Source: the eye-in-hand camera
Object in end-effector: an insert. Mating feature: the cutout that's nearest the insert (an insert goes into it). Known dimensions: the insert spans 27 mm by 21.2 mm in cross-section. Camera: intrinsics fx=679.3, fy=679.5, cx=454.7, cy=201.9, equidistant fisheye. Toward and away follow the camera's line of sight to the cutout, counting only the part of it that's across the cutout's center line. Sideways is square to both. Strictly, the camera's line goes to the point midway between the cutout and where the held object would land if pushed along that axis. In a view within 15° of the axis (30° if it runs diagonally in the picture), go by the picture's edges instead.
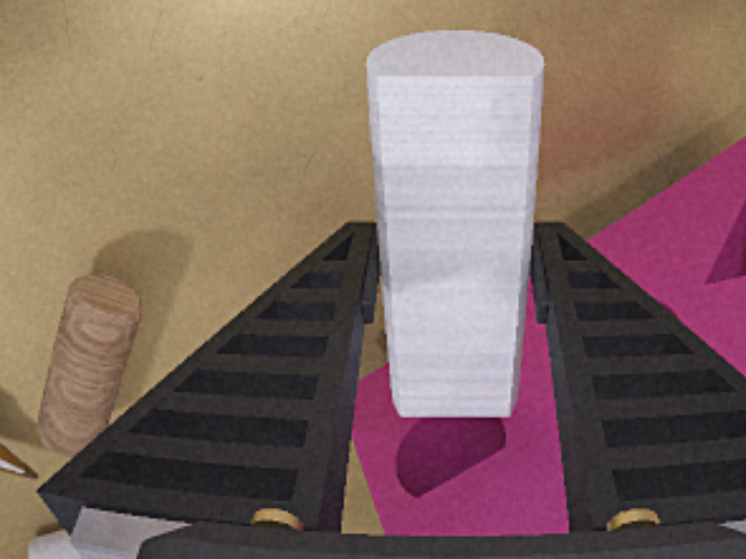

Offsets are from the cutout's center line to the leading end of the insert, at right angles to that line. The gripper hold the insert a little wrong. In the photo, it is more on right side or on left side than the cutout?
Right side

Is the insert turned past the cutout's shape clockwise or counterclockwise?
clockwise

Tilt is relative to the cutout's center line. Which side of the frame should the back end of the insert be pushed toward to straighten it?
Left

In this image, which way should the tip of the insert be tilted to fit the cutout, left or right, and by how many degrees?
Right, 22 degrees

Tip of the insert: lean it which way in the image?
Right
